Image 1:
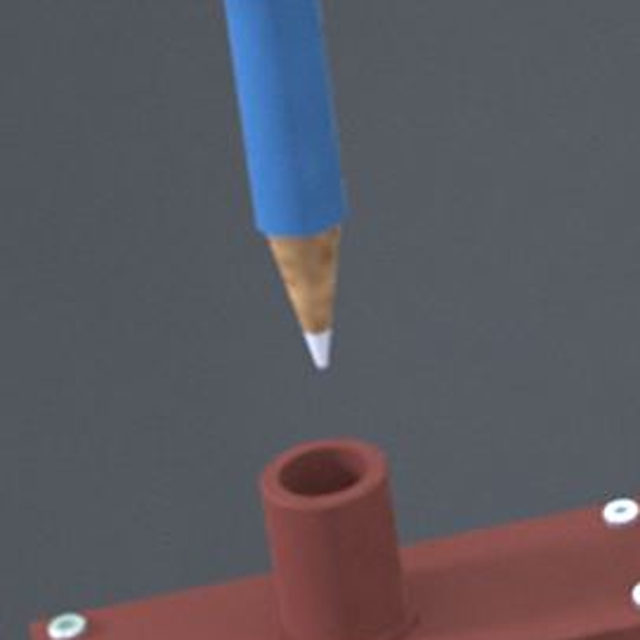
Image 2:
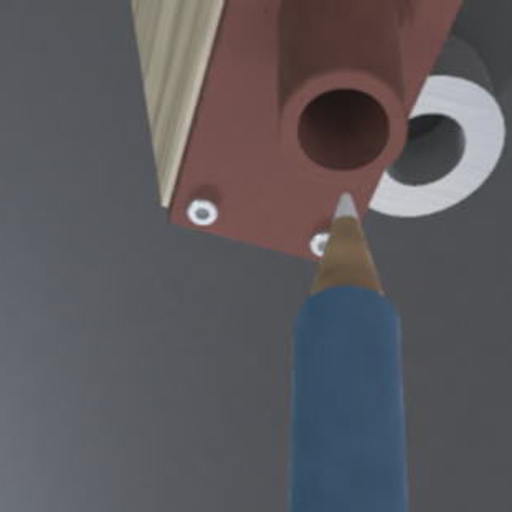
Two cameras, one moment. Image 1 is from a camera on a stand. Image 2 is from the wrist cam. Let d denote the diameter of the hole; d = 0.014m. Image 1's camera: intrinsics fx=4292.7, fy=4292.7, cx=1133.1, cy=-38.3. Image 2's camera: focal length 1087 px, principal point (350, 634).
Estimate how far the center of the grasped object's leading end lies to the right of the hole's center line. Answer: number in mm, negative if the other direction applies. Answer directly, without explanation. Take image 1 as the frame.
2
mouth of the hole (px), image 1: (323, 471)
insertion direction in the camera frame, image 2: [-0.04, -0.87, 0.49]
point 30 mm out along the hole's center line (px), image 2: (352, 273)
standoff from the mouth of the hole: 18 mm
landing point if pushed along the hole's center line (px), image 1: (337, 464)
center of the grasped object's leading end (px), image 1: (322, 365)
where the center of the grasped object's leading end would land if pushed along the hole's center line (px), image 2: (340, 115)
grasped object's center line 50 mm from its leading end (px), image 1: (281, 69)
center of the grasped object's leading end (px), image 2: (345, 197)
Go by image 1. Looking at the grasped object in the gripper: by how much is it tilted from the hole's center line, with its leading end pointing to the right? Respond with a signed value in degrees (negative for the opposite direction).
-1
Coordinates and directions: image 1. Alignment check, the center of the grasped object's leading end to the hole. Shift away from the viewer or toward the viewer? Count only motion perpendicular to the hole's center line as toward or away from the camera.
toward
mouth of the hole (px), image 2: (343, 131)
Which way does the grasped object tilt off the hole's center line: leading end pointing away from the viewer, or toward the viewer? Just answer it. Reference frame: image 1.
toward
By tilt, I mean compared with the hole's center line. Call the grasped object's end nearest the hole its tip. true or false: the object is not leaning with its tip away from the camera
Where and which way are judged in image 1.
true
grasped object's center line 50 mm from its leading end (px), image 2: (348, 477)
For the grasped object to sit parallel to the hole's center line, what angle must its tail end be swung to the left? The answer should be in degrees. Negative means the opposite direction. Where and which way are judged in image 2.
-2
